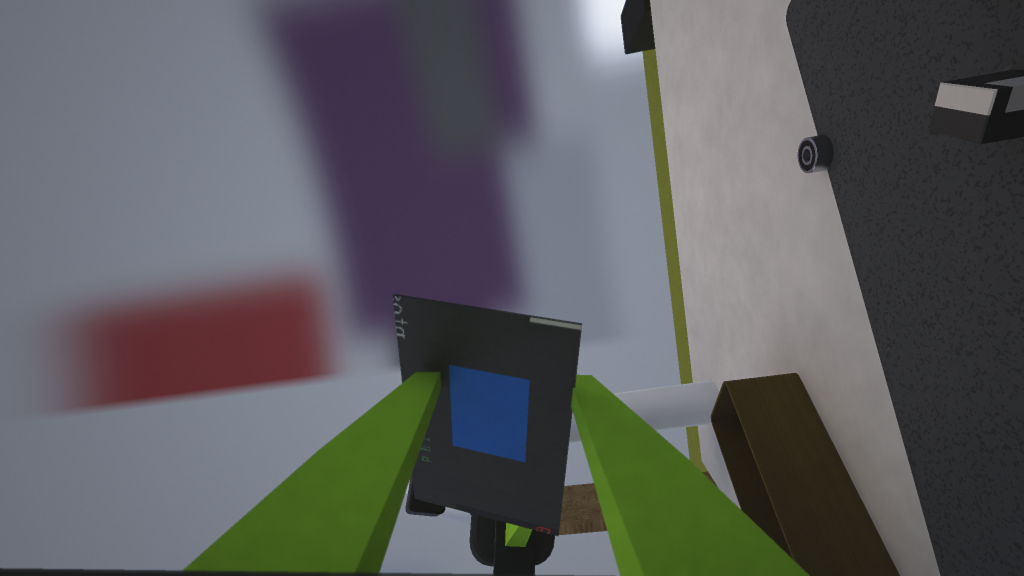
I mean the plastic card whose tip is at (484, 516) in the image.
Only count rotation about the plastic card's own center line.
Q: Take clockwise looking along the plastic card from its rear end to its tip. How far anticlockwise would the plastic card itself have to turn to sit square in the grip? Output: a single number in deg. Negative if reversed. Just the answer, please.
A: 15

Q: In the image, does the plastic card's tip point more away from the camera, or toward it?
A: away
